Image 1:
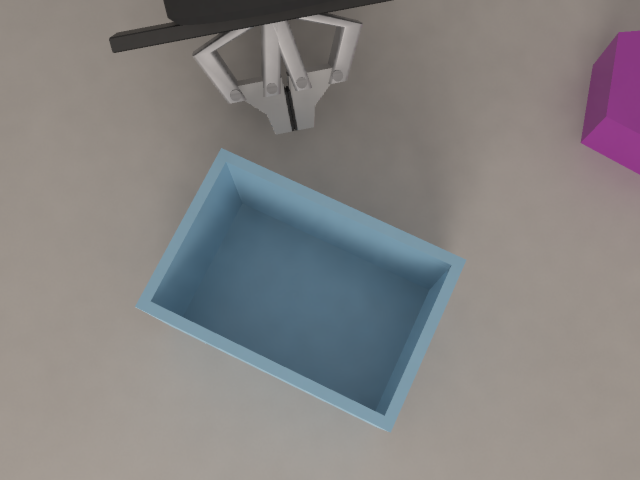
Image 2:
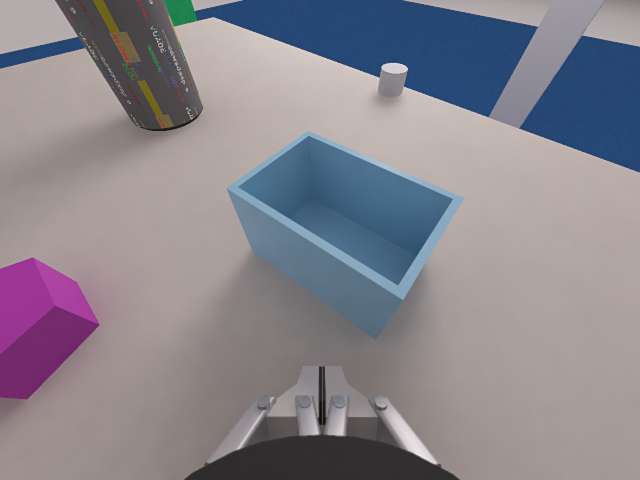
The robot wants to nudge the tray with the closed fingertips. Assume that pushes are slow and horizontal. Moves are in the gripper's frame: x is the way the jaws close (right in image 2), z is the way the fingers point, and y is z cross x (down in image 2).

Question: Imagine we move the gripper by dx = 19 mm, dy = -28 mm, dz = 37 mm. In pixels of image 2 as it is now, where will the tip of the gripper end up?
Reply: [356, 282]

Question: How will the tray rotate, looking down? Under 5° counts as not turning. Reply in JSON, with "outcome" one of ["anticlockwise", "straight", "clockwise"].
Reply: {"outcome": "anticlockwise"}
